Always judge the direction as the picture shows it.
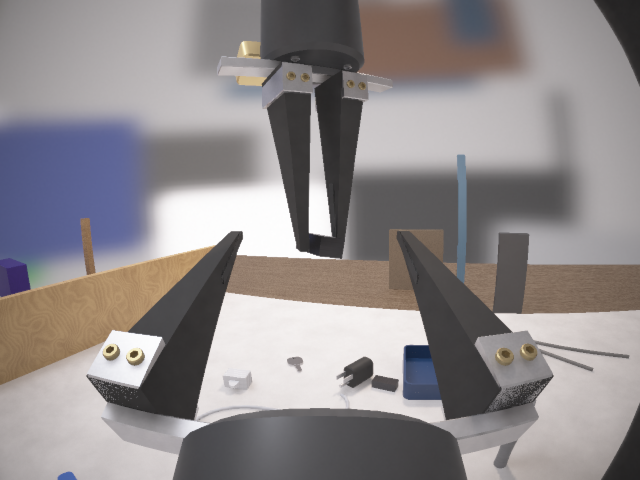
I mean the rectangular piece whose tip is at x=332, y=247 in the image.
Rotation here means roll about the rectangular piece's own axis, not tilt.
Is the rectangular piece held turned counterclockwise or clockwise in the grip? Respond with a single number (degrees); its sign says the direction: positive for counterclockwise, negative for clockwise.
-13
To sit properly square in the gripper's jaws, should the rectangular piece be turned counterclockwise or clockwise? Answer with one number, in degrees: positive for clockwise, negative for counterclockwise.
-13
